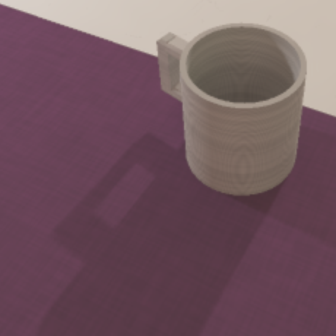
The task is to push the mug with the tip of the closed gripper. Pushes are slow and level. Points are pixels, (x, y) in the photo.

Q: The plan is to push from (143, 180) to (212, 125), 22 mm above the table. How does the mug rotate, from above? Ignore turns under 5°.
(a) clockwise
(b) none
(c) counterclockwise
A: a
